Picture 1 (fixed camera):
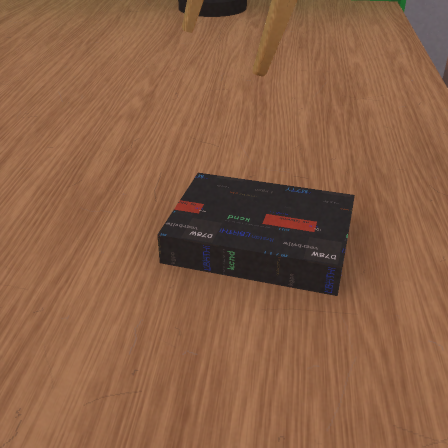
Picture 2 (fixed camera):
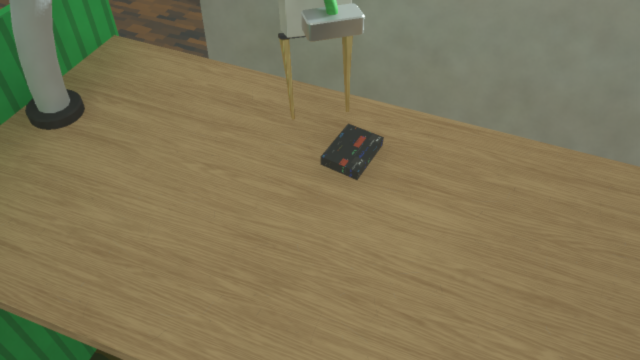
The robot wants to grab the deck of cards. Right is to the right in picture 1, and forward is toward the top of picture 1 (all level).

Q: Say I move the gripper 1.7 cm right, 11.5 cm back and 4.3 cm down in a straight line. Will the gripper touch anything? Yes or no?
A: No
